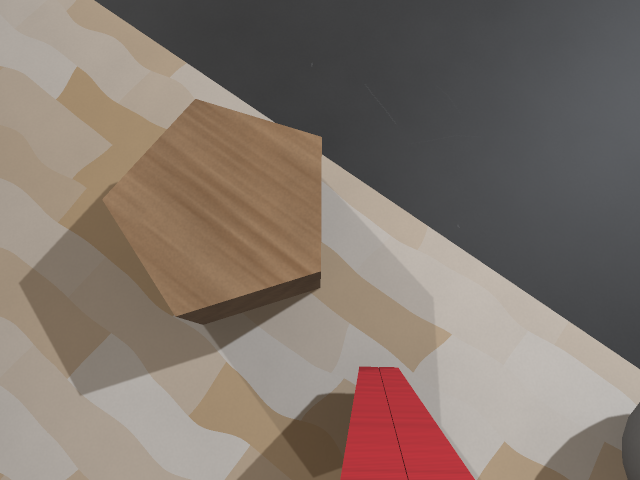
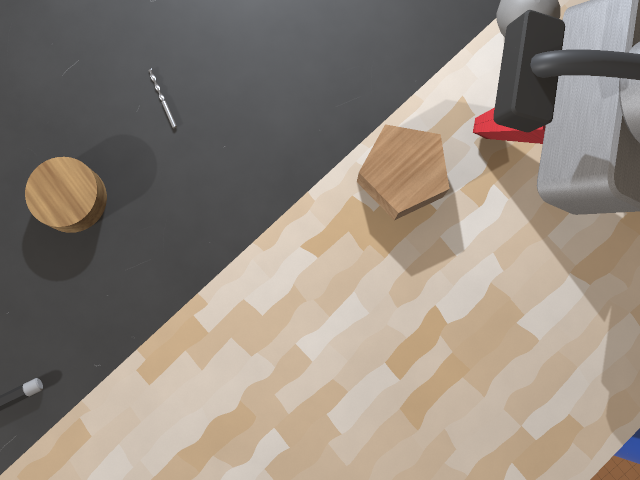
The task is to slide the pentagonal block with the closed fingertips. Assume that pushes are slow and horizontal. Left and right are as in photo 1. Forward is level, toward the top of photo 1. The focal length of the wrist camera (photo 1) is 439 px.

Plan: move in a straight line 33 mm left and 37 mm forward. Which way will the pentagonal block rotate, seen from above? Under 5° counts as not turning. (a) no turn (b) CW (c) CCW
a

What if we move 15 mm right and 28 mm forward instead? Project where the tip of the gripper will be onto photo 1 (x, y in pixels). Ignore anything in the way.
(417, 296)

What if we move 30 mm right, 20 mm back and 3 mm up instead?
(480, 454)

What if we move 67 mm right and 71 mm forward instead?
(557, 178)
